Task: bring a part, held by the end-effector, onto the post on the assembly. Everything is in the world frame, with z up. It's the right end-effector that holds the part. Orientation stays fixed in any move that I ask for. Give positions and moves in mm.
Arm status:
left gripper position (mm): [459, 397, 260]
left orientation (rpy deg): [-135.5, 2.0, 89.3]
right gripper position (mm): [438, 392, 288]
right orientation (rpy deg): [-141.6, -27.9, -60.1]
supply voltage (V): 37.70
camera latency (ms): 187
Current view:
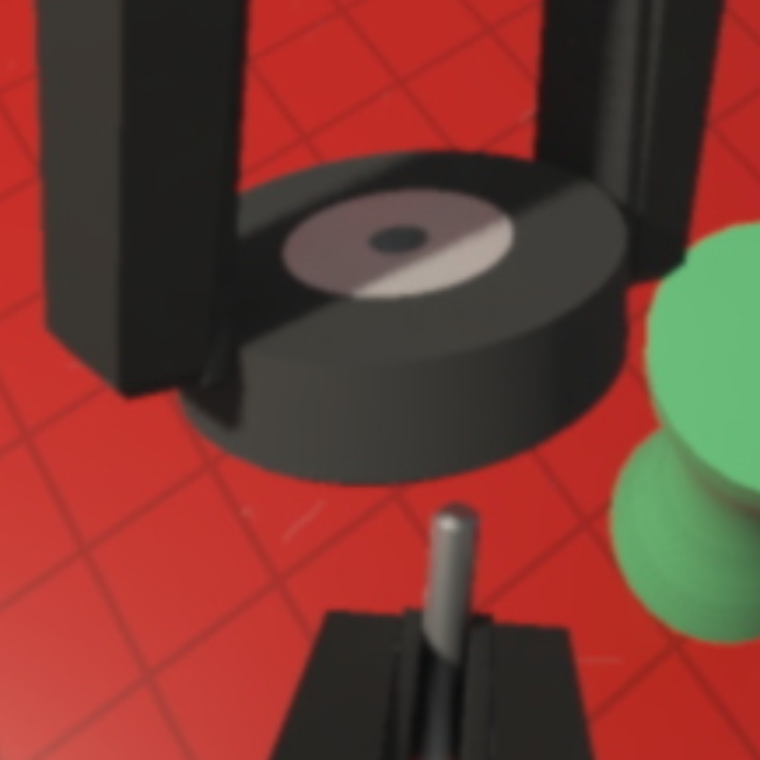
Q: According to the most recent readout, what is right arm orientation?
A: [-141.6, -27.9, -60.1]
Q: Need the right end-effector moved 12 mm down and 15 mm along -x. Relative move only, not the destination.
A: [-15, 0, -12]
